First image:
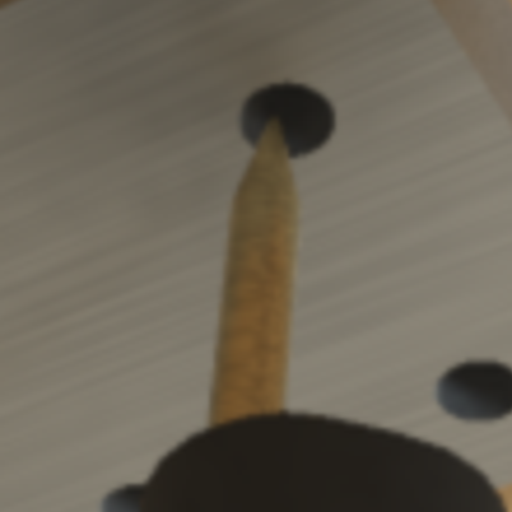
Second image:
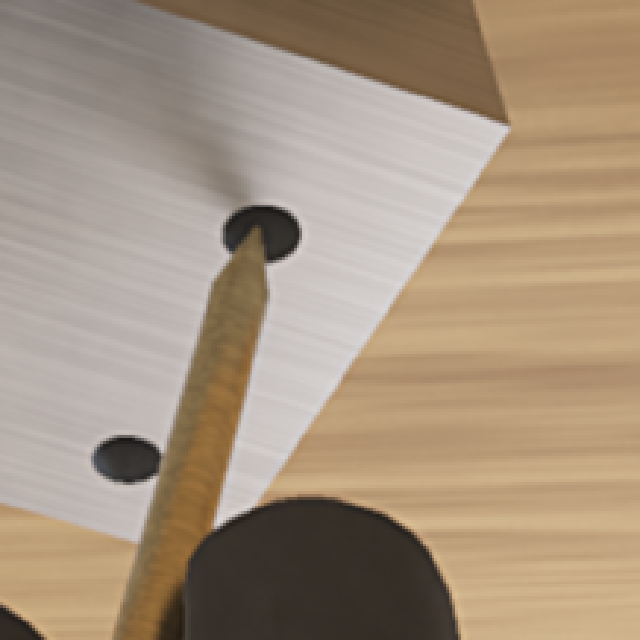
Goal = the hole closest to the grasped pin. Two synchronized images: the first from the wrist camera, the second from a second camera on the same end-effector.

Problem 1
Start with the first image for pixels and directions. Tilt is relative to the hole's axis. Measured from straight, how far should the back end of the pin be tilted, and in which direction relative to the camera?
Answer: 14°, toward the camera

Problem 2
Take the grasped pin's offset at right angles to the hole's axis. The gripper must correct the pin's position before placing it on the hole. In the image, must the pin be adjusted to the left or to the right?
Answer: To the right

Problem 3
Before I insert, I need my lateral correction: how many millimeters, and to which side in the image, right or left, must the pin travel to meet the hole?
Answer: 0.6 mm, right

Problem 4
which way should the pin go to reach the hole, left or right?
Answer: right

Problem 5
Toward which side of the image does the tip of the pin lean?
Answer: Right

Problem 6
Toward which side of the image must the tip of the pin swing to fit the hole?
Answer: Left
